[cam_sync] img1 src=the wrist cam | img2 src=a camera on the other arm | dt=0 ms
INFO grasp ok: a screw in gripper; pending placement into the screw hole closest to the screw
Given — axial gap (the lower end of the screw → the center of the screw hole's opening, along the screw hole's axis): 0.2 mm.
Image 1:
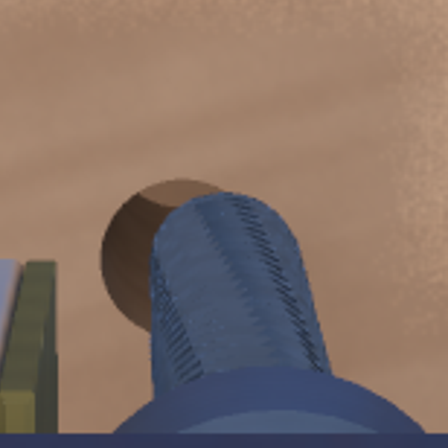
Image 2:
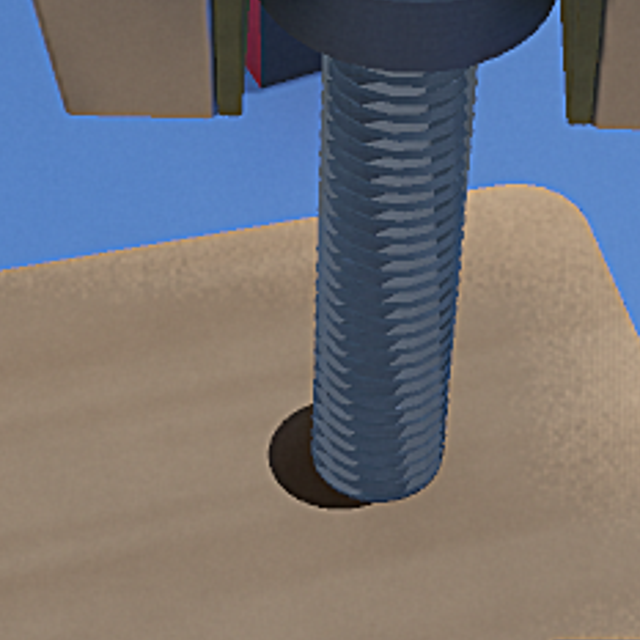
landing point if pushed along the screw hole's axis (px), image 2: (377, 456)
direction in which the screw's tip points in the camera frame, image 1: [-0.02, -0.14, 0.99]
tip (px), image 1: (224, 263)
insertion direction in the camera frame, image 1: [0.00, -0.13, 0.99]

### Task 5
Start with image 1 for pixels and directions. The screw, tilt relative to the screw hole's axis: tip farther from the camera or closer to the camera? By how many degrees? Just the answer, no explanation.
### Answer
0.5 degrees closer
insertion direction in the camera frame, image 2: [-0.11, 0.70, 0.71]
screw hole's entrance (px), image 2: (340, 453)
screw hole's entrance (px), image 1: (182, 259)
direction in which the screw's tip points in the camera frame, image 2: [-0.13, 0.69, 0.71]
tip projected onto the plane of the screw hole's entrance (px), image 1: (224, 262)
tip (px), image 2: (377, 453)
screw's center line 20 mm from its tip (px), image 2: (391, 218)
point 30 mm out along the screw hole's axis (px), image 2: (346, 79)

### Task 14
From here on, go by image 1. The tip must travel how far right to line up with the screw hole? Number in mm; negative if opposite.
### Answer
-2.2

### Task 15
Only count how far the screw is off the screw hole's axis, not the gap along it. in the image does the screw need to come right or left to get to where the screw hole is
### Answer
left

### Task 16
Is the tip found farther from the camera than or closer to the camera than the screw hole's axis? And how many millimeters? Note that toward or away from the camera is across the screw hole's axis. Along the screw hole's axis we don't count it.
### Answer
0.3 mm farther
